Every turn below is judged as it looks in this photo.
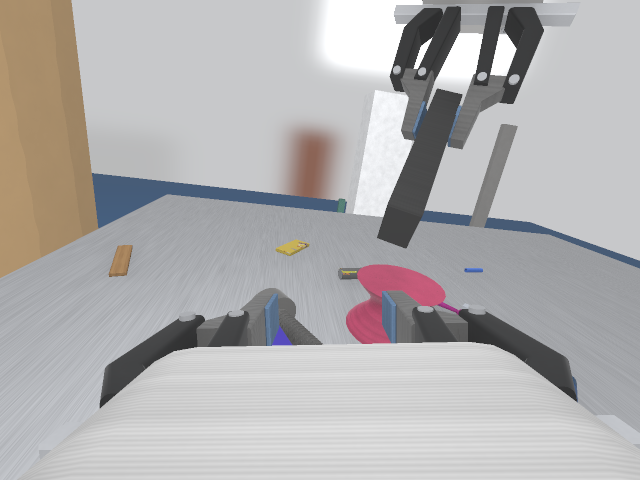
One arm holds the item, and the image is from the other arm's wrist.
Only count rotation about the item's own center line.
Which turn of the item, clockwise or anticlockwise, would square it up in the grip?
Anticlockwise

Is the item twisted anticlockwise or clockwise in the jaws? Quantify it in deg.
Clockwise, 10°
